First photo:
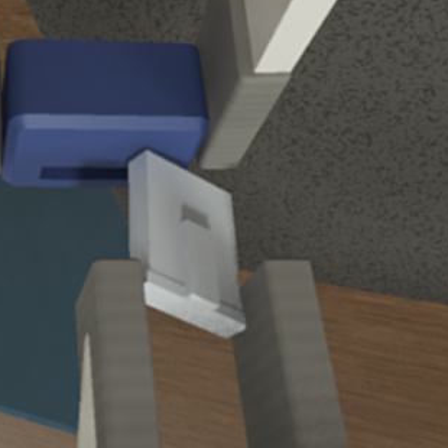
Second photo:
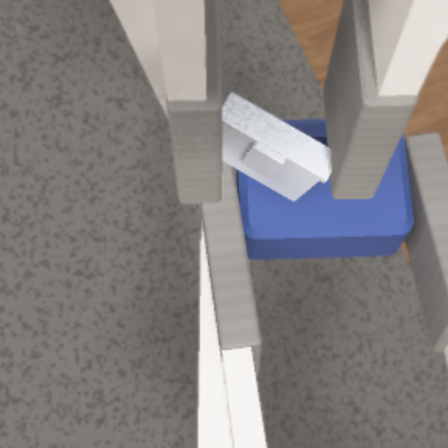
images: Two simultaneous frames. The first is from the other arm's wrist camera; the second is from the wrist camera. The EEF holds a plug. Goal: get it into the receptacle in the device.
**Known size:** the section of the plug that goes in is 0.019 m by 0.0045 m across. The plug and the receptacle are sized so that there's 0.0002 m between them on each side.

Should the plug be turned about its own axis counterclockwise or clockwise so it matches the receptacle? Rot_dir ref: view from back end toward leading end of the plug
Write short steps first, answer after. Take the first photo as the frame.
Across its leading end, its midline runs from [137, 155] to [221, 198]
Matched to the receptacle, that would run from [124, 171] to [235, 183]
So it's rolled about 30° clockwise
Final answer: counterclockwise
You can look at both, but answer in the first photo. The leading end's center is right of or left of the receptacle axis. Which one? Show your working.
Leading end at [180, 177], receptacle at [96, 173]
Gap along the axis ≈ 2.8 mm
Pushed straight in, it lands at [178, 162]
Its miss has a component of 83.2 px right
Scale that way ≈ 5.84 px/mm
Offset = 83.2 / 5.84 = 14.2 mm
Final answer: right
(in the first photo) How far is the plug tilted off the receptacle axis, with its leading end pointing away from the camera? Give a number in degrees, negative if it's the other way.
11
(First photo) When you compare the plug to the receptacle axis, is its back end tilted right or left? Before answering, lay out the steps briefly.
Leading end at [180, 177]
20 mm back along its center line: [186, 282]
If it were straight, that would be at [196, 292]
The difference has a component of 9.1 px left
At about 6.5 px/mm, that's 9.1 / 6.5 = 1.4 mm
Its back end leans asin(1.4 / 20) = 4° that way, so its leading end points right
Final answer: left
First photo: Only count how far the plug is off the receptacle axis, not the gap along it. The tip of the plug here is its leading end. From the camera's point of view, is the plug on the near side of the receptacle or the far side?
The near side.
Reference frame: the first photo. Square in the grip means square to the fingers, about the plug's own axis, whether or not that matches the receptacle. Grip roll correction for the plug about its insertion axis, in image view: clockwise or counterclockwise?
counterclockwise
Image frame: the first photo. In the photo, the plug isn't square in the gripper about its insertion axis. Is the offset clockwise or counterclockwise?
Clockwise
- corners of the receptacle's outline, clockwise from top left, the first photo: [41, 166], [153, 167], [148, 180], [39, 179]
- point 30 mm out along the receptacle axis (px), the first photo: [109, 347]
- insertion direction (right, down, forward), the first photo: [-0.04, -0.85, 0.52]
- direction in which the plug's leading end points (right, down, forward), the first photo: [0.05, -0.75, 0.66]
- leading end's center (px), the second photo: [255, 166]
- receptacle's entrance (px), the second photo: [324, 148]
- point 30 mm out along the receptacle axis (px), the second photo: [342, 79]
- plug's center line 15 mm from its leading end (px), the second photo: [268, 149]
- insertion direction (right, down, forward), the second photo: [-0.02, 0.42, 0.91]
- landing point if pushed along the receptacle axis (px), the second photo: [254, 171]
